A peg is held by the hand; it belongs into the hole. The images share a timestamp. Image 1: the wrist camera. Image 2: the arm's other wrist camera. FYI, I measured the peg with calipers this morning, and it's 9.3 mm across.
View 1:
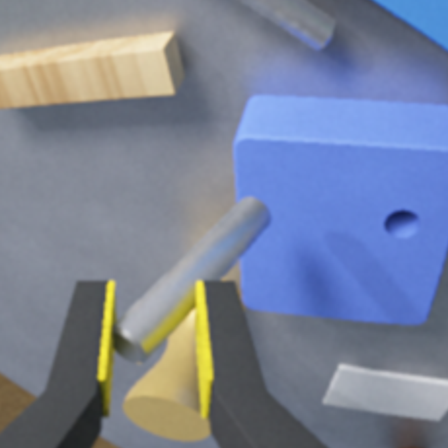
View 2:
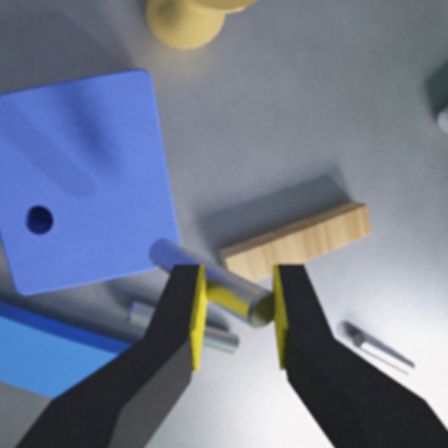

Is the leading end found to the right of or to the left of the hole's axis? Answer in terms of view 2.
Right
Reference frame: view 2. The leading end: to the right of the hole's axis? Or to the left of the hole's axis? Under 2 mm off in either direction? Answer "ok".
Right
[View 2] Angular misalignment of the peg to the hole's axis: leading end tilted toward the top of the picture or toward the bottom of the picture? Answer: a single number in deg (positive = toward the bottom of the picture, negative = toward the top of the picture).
-2
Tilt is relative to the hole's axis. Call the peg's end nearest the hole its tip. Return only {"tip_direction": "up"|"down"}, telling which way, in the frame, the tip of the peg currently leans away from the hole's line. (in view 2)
{"tip_direction": "up"}
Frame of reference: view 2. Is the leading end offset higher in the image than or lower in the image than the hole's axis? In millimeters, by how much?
8.4 mm lower
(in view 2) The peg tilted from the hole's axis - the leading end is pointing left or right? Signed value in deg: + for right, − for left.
-19
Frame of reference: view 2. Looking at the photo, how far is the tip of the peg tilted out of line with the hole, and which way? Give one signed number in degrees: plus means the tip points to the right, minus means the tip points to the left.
-19°
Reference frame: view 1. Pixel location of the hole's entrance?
(402, 224)
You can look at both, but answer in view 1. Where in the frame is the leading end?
(256, 211)
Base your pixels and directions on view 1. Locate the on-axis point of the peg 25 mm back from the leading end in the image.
(199, 272)
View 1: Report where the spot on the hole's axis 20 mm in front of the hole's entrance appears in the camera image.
(404, 277)
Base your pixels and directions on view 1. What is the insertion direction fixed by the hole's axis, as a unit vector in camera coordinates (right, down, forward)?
[0.30, -0.57, 0.76]
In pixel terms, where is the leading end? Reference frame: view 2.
(160, 252)
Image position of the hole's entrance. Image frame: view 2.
(38, 220)
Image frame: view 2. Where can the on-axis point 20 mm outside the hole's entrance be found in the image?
(28, 233)
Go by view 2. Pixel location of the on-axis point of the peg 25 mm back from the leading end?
(203, 277)
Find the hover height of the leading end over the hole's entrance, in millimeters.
16.3
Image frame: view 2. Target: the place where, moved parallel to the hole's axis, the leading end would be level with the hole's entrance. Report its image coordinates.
(154, 239)
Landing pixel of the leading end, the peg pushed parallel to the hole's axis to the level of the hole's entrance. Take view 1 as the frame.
(266, 171)
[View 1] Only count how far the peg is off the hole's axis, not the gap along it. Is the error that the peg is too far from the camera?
No
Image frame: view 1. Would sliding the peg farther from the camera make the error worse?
No
